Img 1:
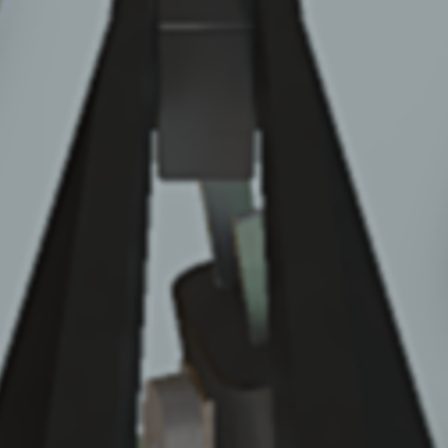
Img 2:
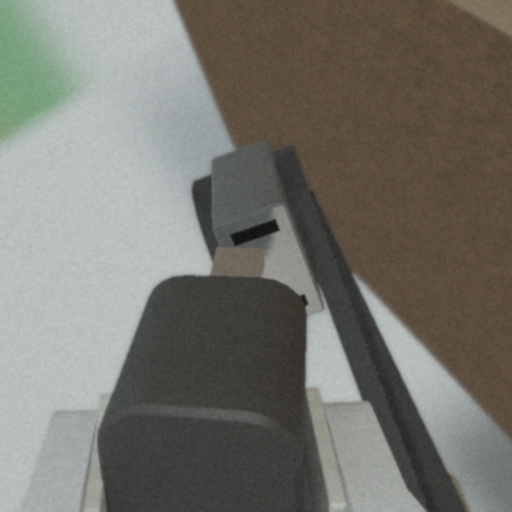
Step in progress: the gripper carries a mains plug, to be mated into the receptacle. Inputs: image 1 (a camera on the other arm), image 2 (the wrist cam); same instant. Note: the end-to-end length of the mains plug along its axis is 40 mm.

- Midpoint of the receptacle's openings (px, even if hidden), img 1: x=206, y=142
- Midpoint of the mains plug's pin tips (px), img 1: x=239, y=184
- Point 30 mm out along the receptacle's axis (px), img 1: x=206, y=359
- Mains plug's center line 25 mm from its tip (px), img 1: x=266, y=358
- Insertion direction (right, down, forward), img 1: [0.00, -0.95, -0.30]
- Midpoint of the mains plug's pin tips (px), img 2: x=242, y=292
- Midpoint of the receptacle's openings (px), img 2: x=270, y=270
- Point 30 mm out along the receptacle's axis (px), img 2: x=292, y=403
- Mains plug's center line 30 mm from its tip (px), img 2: x=214, y=451
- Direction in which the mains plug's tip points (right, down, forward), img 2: [0.18, -0.43, 0.89]
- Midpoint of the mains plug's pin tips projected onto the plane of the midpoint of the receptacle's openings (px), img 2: x=239, y=269
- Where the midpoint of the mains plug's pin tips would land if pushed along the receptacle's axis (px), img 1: x=239, y=135
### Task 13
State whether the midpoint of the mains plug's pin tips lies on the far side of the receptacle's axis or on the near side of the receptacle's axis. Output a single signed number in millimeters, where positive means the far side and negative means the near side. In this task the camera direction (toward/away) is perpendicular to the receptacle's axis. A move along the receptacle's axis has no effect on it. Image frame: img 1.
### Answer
1.7
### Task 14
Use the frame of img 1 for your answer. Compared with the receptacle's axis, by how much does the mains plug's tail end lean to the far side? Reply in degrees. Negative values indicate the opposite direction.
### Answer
0.8
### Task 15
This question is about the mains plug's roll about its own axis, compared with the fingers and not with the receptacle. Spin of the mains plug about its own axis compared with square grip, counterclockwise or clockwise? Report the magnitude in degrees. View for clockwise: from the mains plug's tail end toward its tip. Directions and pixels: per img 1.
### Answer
Counterclockwise, 0.2 degrees
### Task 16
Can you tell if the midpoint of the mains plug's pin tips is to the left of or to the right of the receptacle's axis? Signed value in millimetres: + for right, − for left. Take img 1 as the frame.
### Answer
3.9
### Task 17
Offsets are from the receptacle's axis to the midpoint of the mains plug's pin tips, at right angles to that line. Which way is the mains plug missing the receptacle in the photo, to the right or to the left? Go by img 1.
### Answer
It's missing it to the right.
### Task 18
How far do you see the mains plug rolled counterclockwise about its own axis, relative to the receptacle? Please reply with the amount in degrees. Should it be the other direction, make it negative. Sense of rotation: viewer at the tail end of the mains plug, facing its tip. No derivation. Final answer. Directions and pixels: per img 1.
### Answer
-19.0
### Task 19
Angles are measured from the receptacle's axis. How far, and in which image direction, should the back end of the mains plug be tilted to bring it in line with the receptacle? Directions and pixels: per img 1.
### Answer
8.3° to the left
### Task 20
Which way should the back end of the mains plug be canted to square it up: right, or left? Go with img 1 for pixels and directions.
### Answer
It should be canted left.
